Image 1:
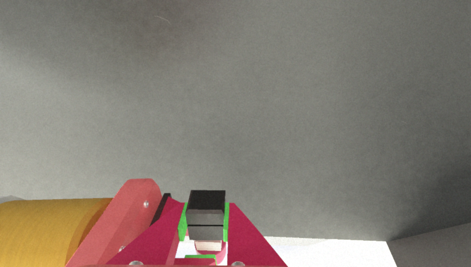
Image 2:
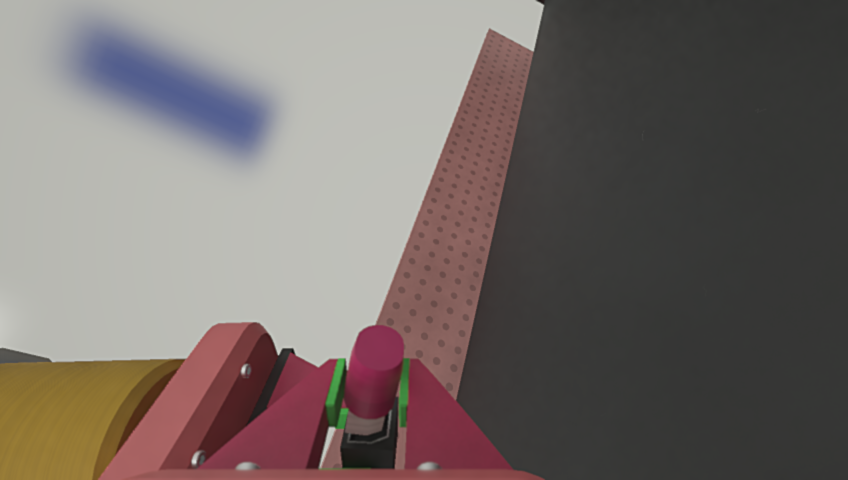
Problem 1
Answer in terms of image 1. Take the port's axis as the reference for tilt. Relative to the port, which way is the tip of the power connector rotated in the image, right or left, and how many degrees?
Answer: Left, 1.6 degrees

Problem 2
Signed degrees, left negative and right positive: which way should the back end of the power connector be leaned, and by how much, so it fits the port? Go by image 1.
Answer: -1.6°

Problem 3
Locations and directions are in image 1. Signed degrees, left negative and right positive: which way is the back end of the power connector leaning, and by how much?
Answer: +1.6°

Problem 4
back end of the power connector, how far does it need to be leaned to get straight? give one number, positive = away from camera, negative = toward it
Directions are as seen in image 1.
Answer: -9.3°

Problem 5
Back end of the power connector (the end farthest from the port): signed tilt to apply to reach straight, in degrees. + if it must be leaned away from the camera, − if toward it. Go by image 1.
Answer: -9.3°

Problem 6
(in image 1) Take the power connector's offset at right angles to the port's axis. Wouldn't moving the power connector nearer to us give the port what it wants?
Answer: No

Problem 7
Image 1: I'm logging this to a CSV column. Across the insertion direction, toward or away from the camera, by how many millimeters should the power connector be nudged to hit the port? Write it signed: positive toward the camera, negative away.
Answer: -1.7
